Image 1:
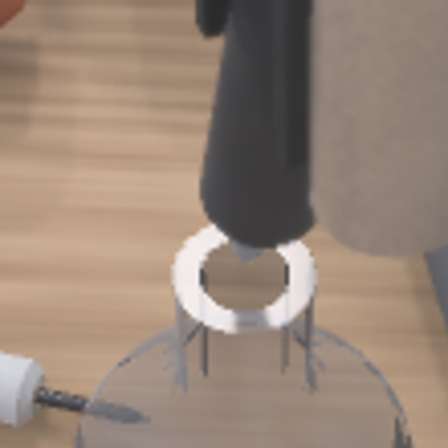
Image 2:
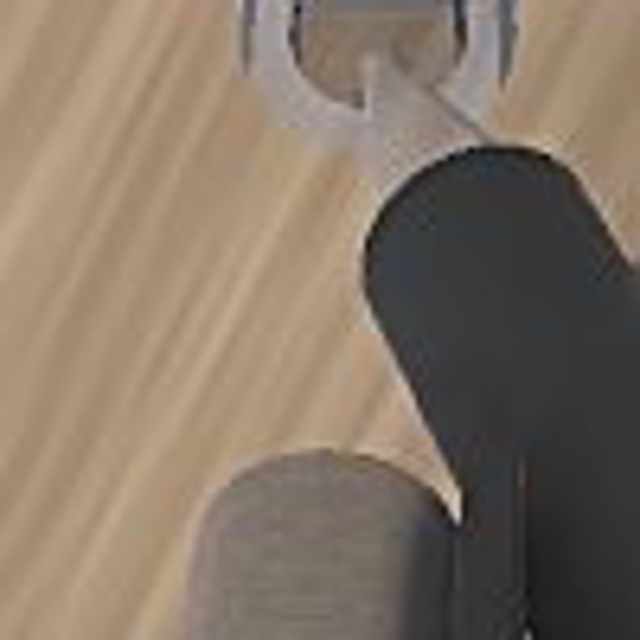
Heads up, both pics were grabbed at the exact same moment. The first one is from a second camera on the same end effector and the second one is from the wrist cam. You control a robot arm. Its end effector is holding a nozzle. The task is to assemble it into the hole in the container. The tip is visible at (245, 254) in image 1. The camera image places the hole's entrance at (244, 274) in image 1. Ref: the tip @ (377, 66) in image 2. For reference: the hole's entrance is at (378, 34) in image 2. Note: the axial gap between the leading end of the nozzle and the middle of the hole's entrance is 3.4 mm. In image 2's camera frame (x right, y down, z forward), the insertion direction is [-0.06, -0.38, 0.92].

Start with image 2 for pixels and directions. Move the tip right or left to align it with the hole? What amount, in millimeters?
0 mm
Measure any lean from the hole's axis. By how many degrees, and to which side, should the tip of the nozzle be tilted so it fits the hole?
16.9° to the right
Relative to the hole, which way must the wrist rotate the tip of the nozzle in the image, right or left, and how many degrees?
Right, 16.9 degrees
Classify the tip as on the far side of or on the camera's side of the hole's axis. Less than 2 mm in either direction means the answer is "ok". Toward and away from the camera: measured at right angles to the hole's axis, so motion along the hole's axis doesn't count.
ok
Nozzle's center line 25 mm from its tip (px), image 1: (271, 157)
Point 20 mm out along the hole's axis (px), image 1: (245, 152)
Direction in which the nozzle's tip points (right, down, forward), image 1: [-0.14, 0.43, 0.89]
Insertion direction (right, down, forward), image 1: [-0.04, 0.66, 0.75]
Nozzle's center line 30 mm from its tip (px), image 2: (560, 400)
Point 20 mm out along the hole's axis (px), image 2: (375, 246)
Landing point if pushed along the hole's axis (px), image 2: (377, 32)
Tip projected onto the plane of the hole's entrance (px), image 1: (245, 274)
